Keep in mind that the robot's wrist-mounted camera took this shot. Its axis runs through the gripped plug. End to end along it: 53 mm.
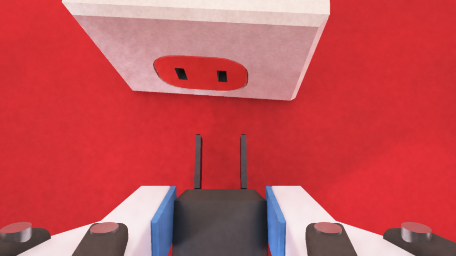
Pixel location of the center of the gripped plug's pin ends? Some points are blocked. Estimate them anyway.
(221, 136)
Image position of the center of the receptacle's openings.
(201, 75)
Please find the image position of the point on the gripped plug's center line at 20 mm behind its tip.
(220, 207)
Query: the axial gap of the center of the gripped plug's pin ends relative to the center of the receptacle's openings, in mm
18.9
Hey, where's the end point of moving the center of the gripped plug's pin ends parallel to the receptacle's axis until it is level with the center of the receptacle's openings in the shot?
(226, 77)
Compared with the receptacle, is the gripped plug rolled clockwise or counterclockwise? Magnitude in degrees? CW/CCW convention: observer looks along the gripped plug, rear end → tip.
2° clockwise
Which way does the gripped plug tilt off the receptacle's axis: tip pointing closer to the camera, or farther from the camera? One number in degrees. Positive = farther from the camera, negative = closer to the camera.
-2
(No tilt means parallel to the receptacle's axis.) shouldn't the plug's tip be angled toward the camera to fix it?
no
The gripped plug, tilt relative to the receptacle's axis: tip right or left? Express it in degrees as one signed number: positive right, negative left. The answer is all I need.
-5
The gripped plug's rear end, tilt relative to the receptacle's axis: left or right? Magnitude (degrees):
5° right
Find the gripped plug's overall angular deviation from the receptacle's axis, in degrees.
6
